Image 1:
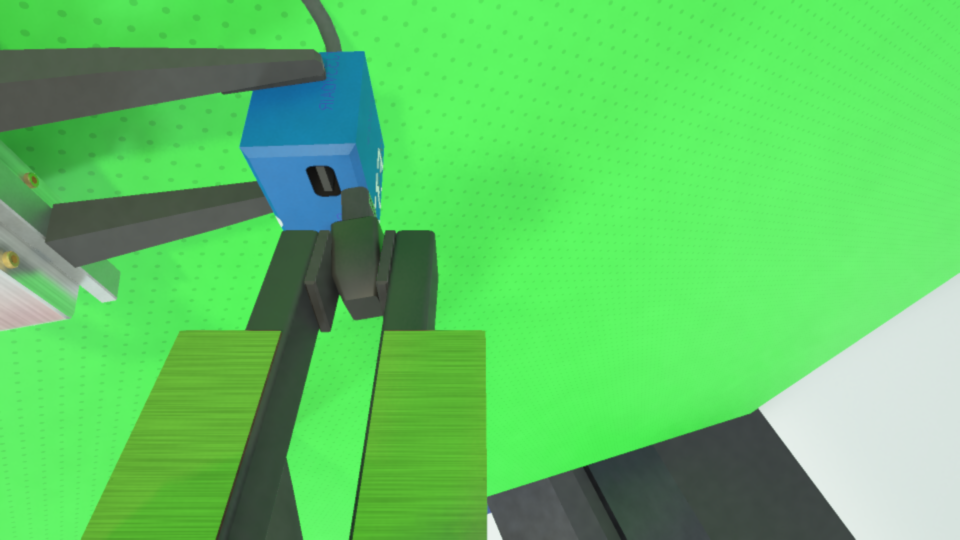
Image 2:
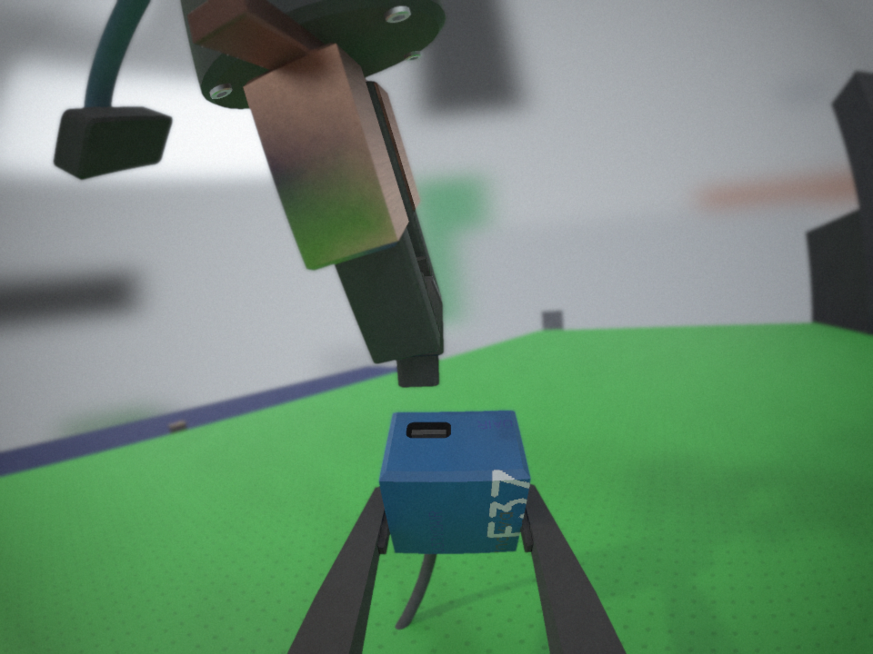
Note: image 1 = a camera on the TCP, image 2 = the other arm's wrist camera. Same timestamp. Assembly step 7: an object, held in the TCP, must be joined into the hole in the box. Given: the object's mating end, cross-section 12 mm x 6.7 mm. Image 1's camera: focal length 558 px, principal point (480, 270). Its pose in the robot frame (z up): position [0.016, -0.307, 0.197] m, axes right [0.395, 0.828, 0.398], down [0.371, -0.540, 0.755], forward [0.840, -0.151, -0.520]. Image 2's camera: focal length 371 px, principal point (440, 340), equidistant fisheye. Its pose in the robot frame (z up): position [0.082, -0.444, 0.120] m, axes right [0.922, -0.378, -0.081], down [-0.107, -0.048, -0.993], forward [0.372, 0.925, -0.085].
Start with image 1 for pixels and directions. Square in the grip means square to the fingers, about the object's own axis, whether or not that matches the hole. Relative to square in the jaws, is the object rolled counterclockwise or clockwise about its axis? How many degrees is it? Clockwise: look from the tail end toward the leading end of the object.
4° counterclockwise
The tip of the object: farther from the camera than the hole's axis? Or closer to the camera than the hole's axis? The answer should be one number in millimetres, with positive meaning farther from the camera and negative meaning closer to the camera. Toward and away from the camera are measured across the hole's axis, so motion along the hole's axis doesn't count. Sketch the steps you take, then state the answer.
Image 1: leading end at (358, 201), hole at (324, 181)
Image 2: leading end at (418, 382), hole at (428, 429)
Let g be the gap along the axis, d the offset away from image 1's camera, and s the offset to the right in image 1
s ≈ 9.1 mm
In image 1 it looks 3.6 mm out along the axis: 0.78 g + 0.63 d - 0.02 s = 3.6
In image 2 it looks -1.9 mm across the axis (right is positive): 0.94 d + 0.35 s = -1.9
Solving: g = 9.2 mm, d = -5.4 mm
Final answer: -5.4
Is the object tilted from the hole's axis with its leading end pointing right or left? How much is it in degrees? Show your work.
Leading end at (358, 201)
30 mm back along its center line: (364, 308)
If it were straight, that would be at (349, 309)
The difference has a component of 14.6 px right
At about 4.6 px/mm, that's 14.6 / 4.6 = 3.2 mm
Its tail end leans asin(3.2 / 30) = 6° that way, so its leading end points left
Final answer: 6° left
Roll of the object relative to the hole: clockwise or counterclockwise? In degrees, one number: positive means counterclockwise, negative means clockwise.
4
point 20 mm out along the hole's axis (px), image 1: (315, 245)
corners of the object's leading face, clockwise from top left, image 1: (338, 189), (366, 184), (377, 213), (351, 218)
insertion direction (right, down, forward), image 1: [-0.04, -0.86, 0.51]
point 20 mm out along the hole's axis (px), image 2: (424, 368)
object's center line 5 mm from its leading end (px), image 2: (418, 366)
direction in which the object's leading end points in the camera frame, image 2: [0.03, 0.94, 0.34]
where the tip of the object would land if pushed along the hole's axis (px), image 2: (420, 408)
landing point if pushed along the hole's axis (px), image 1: (361, 173)
